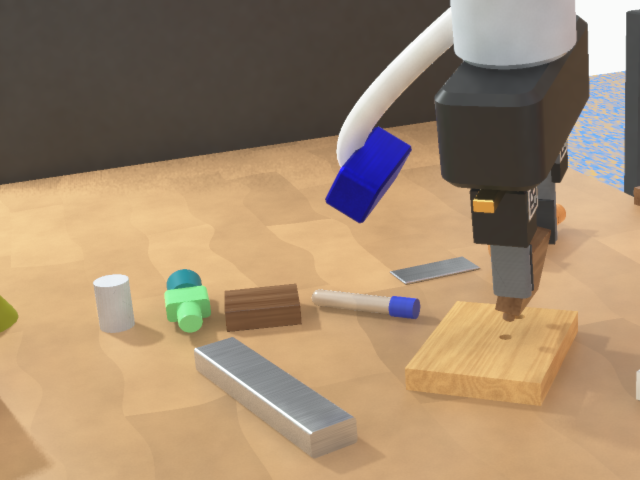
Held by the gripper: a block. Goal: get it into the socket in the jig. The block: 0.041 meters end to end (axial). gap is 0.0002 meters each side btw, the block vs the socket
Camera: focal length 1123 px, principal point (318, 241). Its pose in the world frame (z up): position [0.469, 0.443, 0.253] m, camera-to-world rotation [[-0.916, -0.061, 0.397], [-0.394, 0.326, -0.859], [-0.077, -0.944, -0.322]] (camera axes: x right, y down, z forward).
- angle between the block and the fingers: 17°
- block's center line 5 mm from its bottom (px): (516, 302)
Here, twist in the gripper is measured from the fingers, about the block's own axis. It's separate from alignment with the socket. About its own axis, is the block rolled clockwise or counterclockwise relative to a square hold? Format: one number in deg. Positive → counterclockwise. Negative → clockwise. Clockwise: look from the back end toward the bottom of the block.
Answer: -1
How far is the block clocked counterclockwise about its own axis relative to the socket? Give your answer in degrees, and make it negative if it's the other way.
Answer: 0
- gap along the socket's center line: 11.3 mm
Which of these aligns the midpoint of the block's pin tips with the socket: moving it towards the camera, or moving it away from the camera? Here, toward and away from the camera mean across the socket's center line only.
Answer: away
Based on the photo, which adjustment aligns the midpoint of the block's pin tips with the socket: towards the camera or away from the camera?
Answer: away
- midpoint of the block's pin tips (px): (514, 310)
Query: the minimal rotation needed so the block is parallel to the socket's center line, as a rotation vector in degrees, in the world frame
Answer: [-3, 12, 0]
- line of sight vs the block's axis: 68°
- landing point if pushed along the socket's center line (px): (515, 330)
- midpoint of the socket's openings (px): (512, 326)
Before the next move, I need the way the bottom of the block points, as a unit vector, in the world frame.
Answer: [0.21, 0.06, -0.98]
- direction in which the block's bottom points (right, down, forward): [-0.14, 0.93, 0.35]
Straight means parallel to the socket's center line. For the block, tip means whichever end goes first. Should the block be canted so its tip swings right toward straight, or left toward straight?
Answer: Right
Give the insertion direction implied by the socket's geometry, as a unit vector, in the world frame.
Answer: [0.00, 0.00, -1.00]
